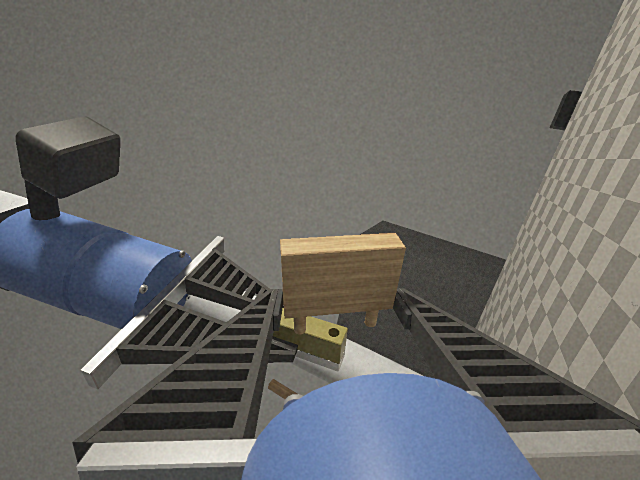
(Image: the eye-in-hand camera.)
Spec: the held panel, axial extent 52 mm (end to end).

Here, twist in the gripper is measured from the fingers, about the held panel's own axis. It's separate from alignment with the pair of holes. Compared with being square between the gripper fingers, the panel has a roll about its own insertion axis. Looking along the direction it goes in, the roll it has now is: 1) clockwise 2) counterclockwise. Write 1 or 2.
2
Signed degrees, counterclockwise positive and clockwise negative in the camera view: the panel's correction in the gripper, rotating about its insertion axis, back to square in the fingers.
-6°
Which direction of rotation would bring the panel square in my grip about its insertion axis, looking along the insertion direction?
Clockwise
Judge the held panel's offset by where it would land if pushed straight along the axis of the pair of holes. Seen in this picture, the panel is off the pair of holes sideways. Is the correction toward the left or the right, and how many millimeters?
Toward the left, 17.6 mm
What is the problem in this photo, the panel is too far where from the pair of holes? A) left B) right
B
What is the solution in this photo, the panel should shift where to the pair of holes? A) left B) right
A
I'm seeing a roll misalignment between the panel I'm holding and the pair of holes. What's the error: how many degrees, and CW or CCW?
30° CCW
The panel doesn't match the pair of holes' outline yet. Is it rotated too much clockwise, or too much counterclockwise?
It's rotated too much counterclockwise.
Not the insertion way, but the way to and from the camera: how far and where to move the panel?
11.7 mm farther from the camera
